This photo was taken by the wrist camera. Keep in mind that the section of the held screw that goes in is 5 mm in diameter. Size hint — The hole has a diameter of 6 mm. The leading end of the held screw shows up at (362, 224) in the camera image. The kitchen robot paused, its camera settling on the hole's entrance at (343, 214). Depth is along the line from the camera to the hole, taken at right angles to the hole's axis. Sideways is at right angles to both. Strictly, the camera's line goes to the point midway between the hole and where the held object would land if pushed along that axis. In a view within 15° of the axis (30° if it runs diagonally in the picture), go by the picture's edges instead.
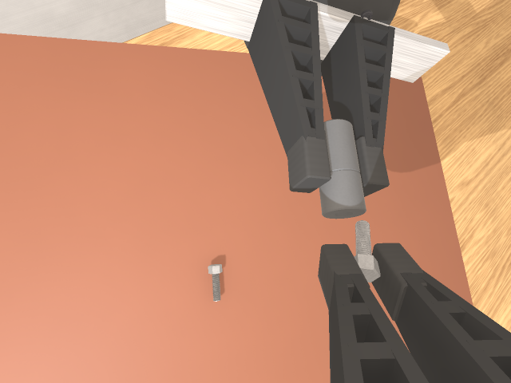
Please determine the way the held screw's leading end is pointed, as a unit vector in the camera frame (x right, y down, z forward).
[0.27, -0.62, 0.73]
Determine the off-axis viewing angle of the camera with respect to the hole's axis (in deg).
77°
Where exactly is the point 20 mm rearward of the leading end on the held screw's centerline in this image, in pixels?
(364, 270)
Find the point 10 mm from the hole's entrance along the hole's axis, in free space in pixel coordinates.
(347, 244)
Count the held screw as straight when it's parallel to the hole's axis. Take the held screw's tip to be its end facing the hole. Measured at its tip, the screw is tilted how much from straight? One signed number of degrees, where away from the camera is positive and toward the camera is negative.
+34°
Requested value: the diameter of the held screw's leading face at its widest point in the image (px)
14 px
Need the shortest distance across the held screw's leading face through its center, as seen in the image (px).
9 px
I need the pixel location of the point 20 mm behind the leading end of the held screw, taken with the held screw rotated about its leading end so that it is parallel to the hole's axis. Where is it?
(371, 281)
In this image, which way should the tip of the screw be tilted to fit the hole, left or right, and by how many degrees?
Left, 5 degrees
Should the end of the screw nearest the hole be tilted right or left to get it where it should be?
left
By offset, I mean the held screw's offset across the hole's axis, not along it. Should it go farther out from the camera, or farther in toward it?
Farther in toward the camera, 14 mm.
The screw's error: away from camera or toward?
Away from the camera.
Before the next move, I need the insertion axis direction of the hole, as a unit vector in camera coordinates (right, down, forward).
[-0.02, -0.94, 0.33]
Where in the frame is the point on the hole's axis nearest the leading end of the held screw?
(344, 218)
